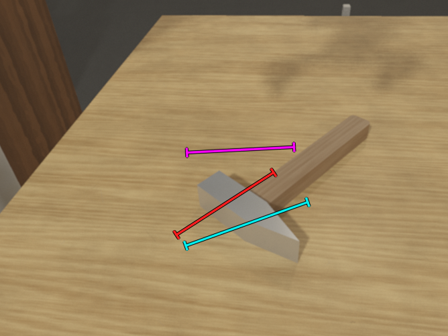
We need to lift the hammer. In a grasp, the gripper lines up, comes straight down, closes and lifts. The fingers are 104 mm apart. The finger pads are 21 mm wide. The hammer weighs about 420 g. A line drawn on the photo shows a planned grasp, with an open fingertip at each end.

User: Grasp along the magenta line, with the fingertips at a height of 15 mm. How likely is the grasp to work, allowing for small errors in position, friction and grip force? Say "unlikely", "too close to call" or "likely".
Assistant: unlikely
